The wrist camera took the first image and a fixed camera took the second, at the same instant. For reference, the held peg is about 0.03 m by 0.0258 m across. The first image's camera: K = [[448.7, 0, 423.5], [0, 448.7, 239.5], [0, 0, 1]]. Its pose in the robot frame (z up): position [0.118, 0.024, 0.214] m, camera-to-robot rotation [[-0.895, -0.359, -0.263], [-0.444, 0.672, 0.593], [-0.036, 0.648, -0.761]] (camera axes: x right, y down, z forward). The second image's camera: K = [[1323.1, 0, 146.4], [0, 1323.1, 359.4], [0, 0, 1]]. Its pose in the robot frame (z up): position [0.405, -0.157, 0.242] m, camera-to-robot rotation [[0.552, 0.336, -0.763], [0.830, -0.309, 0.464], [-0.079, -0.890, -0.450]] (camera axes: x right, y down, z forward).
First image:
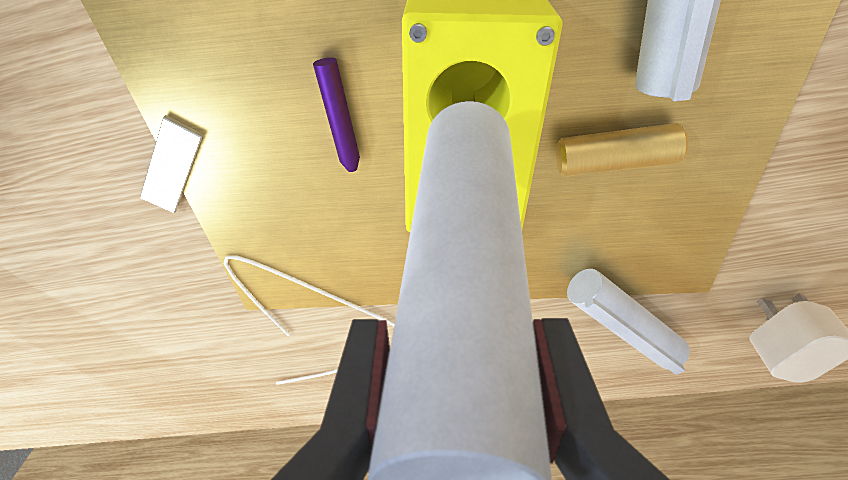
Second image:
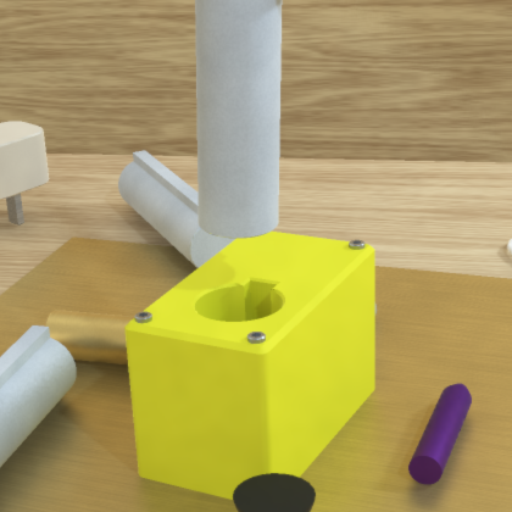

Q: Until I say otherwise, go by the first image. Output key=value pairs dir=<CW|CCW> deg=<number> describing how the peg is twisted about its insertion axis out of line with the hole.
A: dir=CCW deg=2.3

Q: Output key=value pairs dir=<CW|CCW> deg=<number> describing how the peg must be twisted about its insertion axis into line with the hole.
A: dir=CW deg=2.3

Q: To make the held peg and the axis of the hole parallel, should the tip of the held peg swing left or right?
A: left

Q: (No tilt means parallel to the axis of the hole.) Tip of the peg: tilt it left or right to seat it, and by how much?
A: Left by 3.0°
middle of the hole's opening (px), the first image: (469, 103)
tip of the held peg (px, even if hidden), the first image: (468, 140)
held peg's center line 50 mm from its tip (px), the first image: (465, 245)
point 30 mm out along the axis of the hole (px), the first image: (473, 143)
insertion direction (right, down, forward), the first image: [0.04, -0.65, 0.76]
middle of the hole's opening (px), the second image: (238, 301)
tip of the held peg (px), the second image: (238, 223)
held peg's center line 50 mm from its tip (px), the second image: (238, 71)
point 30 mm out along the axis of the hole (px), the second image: (234, 217)
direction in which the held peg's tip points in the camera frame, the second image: [0.03, 0.88, 0.47]
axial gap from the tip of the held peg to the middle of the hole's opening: 28.0 mm
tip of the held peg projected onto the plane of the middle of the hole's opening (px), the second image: (242, 302)
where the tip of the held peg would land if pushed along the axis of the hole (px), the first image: (465, 103)

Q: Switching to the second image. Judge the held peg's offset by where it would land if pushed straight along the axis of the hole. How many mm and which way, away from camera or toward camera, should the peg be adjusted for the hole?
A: 0.7 mm away from the camera.

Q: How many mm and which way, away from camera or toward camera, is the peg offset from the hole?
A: 0.7 mm toward the camera.
